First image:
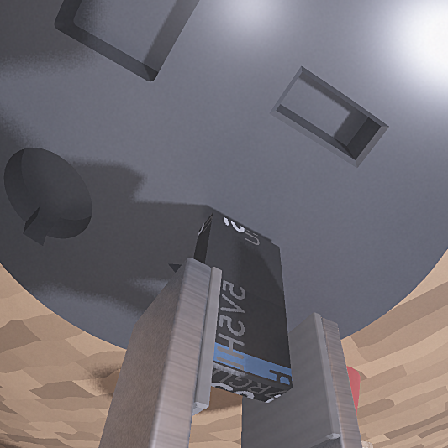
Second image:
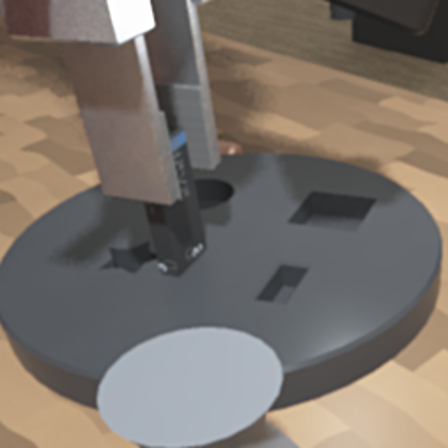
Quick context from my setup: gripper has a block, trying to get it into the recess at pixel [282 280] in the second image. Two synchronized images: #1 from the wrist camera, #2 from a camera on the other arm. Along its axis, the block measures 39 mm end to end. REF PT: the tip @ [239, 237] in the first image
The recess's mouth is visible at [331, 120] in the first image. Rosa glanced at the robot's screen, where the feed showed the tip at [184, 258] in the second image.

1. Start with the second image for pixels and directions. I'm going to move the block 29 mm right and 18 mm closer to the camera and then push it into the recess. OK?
Yes. It's already straight, so go ahead.
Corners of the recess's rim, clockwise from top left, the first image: [302, 73], [382, 127], [356, 162], [276, 111]
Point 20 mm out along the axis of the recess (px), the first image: [357, 161]
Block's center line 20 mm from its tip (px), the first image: [237, 299]
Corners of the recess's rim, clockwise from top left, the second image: [280, 261], [308, 265], [283, 302], [253, 297]
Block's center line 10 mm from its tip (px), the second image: [177, 230]
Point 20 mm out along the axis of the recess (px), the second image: [275, 221]
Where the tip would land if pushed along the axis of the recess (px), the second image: [185, 263]
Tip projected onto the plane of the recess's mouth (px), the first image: [240, 232]
